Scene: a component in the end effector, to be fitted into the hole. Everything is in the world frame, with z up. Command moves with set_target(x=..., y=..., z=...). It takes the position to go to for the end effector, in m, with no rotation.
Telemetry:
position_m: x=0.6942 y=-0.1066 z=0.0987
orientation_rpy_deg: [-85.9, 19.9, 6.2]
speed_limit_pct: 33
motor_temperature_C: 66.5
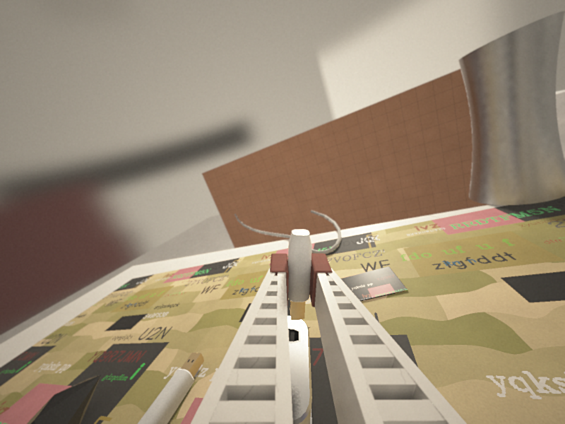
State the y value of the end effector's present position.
-0.1066
